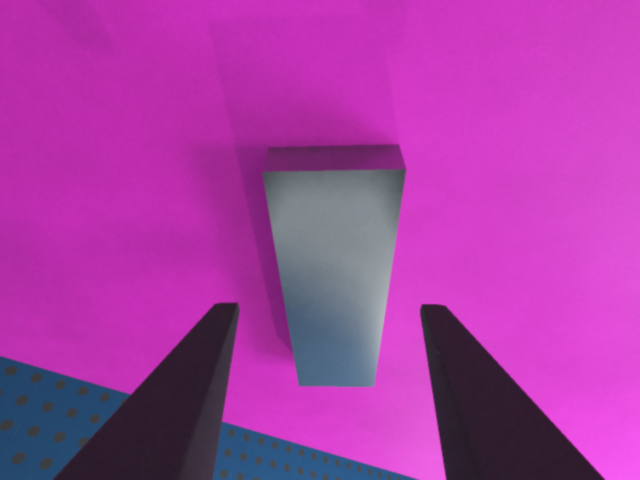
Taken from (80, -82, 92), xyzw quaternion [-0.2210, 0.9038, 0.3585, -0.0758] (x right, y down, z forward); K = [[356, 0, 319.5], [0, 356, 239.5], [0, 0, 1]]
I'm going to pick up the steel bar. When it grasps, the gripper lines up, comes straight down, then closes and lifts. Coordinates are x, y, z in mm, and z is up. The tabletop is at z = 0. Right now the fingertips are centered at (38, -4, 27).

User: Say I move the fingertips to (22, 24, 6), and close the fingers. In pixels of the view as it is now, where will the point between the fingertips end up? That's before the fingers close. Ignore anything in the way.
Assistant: (333, 311)

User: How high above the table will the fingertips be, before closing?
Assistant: 6 mm

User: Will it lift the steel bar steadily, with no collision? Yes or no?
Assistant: Yes

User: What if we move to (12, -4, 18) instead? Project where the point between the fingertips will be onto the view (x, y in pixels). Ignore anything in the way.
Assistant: (396, 306)
